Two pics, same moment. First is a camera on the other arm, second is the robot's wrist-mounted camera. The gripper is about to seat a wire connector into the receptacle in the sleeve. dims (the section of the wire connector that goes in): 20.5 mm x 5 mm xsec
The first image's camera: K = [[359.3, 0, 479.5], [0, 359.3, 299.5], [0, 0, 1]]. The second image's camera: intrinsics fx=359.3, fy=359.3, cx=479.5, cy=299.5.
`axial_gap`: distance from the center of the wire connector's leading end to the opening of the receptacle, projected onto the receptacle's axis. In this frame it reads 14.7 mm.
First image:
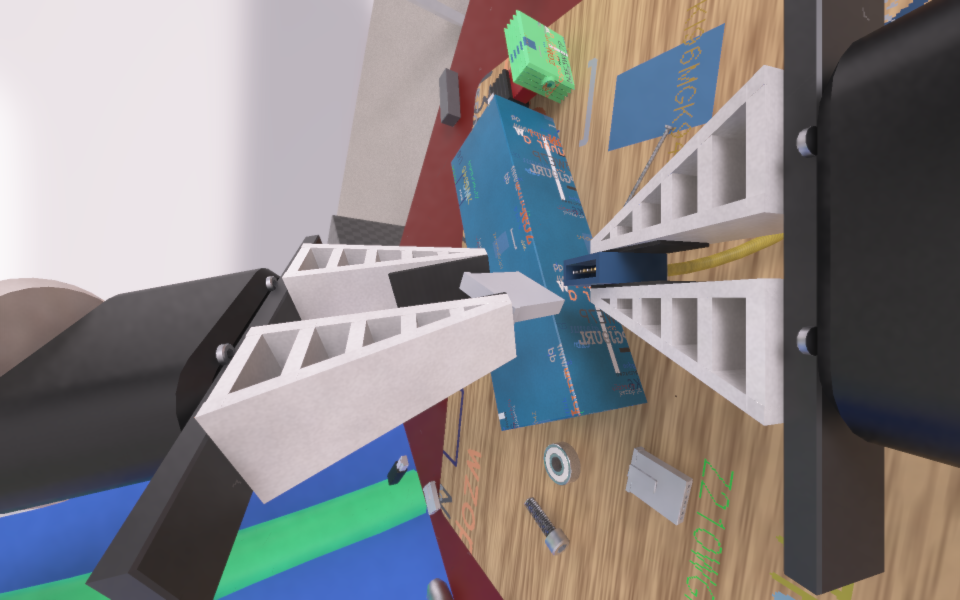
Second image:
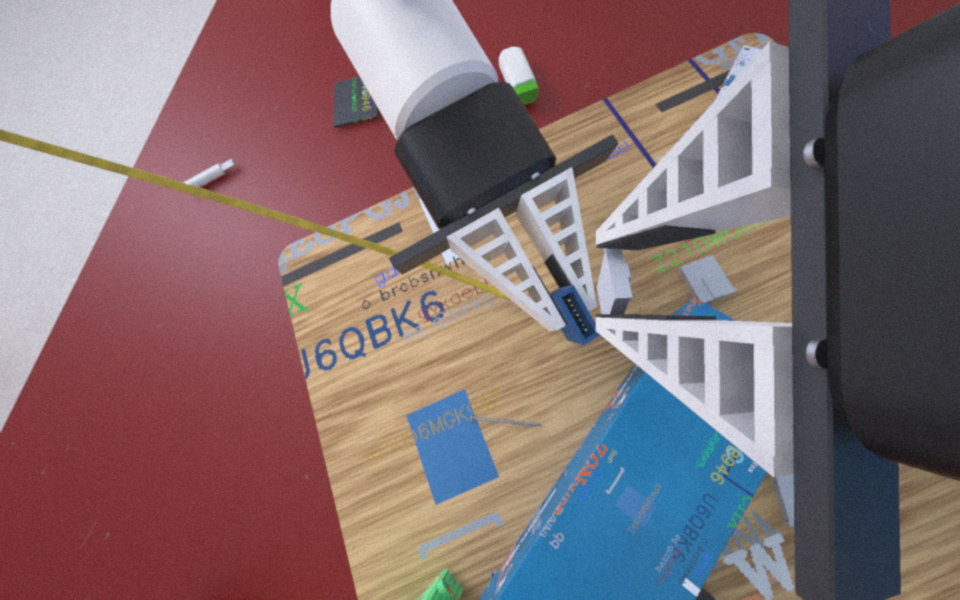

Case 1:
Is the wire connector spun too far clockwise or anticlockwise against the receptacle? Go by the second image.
clockwise

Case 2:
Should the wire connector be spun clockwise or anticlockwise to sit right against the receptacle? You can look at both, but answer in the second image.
anticlockwise

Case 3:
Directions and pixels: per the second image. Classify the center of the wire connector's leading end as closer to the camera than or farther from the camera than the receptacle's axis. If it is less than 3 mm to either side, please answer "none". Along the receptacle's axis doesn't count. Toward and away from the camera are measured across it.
farther

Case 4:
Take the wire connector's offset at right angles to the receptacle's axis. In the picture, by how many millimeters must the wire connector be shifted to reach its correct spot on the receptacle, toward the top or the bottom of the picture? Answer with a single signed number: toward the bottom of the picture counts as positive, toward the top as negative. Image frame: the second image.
+3.3 mm

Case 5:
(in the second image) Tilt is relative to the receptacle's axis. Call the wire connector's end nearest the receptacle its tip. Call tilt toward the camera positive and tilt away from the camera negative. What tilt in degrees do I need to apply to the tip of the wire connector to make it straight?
+14.0°

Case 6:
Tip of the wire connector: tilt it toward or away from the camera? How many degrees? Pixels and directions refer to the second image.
Toward, 14.0°

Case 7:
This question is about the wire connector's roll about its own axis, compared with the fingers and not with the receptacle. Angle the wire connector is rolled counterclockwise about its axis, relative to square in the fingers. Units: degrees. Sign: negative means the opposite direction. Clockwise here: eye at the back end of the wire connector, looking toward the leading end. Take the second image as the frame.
+3.7

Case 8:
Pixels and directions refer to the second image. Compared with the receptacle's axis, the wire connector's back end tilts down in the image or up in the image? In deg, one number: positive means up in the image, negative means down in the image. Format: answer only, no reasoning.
+30.0

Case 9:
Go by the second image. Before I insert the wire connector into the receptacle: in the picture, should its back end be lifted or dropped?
Dropped

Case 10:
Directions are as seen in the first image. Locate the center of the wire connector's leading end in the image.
x=538, y=291

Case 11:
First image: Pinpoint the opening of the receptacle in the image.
x=579, y=270

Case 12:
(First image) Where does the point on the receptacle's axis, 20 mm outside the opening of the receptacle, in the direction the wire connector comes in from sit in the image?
x=523, y=269

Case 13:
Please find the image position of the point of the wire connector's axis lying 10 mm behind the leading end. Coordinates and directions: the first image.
x=519, y=293

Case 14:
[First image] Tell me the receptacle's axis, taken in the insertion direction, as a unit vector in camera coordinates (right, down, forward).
[0.98, 0.00, 0.21]

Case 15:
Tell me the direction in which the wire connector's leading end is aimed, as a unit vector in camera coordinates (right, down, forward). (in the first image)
[0.71, -0.08, 0.70]

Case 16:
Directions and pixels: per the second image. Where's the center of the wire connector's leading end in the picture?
x=606, y=308

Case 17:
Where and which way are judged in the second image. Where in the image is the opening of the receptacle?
x=578, y=315

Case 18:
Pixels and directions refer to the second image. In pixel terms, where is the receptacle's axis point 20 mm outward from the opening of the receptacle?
x=595, y=316

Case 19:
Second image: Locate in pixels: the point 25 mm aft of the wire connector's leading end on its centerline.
x=617, y=271

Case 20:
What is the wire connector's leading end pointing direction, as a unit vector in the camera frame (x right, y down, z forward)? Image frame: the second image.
[0.15, 0.52, 0.84]

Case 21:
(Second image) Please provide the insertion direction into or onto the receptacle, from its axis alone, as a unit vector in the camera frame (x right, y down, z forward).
[-0.06, 0.02, 1.00]

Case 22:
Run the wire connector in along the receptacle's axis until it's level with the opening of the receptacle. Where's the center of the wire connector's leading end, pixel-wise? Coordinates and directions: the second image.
x=593, y=308

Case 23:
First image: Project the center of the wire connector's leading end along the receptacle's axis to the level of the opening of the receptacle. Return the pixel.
x=579, y=291

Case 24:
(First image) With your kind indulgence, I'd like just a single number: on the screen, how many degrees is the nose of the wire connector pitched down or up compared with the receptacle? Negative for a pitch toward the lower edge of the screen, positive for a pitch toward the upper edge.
+3.0°

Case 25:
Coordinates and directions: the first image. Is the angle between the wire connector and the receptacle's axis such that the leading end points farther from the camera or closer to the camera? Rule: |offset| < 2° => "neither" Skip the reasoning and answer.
farther
